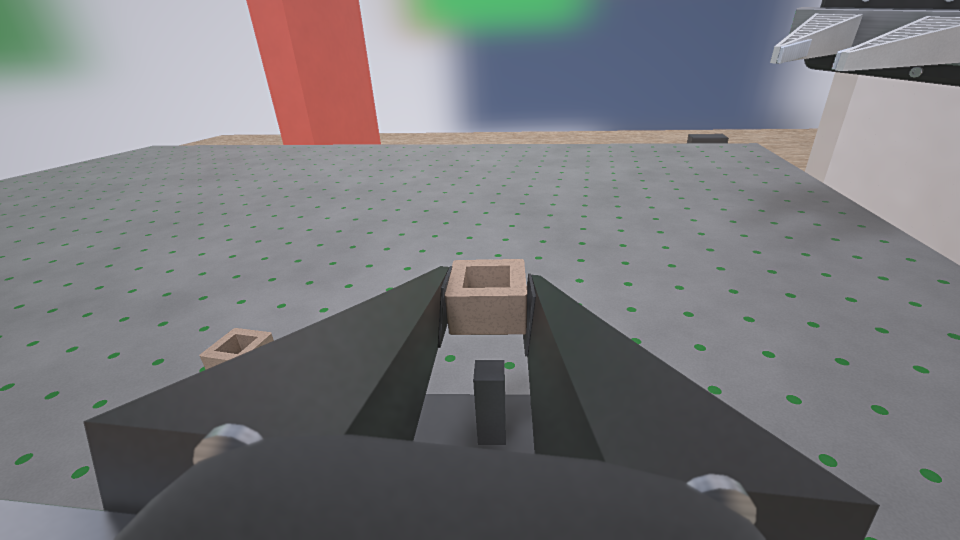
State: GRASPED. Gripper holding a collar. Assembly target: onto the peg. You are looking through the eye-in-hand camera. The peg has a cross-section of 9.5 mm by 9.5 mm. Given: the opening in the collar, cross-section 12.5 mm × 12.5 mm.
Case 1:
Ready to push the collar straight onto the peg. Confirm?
Yes. It's lined up and straight, so push it straight on.
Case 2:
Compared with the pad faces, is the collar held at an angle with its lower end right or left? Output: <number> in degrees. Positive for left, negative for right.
-6.8
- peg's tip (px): (489, 369)
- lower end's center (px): (488, 313)
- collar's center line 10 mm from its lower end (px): (487, 283)
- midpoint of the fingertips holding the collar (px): (487, 296)
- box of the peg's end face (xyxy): [473, 360, 504, 380]
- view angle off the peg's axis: 49.3°
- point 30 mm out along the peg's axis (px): (484, 286)
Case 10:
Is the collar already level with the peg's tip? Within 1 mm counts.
no
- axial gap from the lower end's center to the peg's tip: 21.6 mm
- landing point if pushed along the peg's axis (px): (491, 372)
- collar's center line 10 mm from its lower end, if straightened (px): (487, 283)
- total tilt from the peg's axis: 0.2°
